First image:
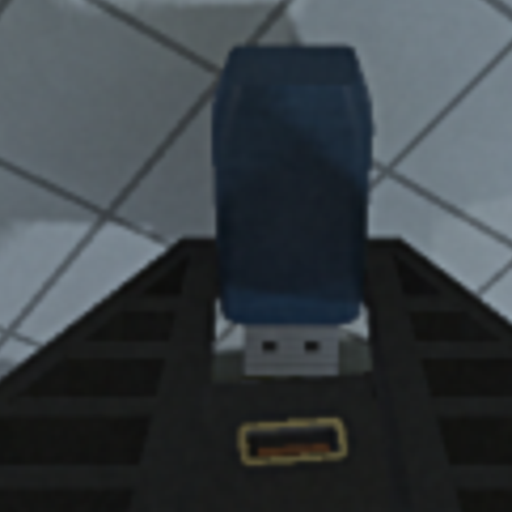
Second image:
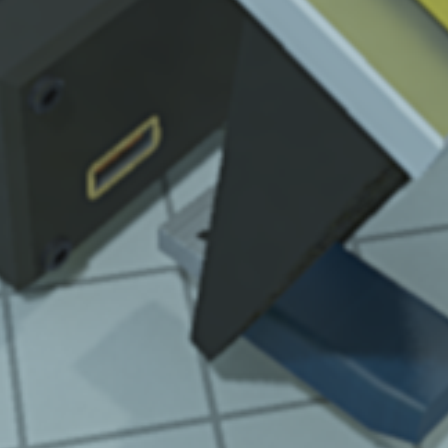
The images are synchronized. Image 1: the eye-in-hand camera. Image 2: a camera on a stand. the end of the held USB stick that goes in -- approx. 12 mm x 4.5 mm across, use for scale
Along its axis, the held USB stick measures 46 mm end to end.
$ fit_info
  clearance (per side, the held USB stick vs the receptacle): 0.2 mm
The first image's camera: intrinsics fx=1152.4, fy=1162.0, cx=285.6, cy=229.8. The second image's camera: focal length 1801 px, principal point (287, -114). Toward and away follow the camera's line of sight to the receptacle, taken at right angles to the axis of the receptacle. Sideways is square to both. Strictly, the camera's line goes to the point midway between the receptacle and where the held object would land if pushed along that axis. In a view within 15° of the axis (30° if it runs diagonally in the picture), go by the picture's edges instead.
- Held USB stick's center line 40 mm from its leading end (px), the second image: (413, 375)
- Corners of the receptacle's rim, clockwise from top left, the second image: (92, 171), (153, 121), (153, 144), (93, 194)
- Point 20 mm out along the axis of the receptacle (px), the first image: (293, 338)
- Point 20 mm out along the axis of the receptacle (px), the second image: (229, 231)
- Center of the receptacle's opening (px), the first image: (292, 441)
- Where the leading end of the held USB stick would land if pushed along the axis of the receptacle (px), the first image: (290, 423)
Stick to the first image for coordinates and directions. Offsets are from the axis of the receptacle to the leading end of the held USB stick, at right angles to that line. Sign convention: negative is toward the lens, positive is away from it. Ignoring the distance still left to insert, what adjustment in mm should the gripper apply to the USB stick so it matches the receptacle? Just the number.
-3.0
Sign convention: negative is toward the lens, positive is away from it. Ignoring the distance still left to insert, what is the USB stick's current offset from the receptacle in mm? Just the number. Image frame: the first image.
3.0
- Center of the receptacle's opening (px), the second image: (123, 157)
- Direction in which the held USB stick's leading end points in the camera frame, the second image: [-0.77, -0.44, 0.47]
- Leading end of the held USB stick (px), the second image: (185, 215)
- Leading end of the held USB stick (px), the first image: (291, 364)
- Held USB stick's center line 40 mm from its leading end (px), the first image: (292, 109)
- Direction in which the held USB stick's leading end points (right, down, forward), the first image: [0.00, 0.75, 0.66]
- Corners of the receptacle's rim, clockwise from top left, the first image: (245, 430), (336, 423), (340, 452), (247, 459)
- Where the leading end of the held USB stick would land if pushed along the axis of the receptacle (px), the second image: (124, 171)
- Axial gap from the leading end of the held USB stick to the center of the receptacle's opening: 11.9 mm
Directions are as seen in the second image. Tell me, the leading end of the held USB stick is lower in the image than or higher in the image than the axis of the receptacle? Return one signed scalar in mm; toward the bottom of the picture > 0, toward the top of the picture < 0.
1.6
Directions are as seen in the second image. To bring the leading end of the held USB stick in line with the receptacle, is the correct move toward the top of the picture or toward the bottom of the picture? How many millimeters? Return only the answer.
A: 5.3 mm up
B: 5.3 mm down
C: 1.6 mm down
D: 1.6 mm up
D
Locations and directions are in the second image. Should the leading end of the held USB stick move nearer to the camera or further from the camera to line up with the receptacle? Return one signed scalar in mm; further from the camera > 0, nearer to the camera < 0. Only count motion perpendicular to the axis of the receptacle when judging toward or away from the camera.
-2.6
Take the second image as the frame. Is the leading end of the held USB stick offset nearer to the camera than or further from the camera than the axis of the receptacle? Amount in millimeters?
Further, 2.6 mm
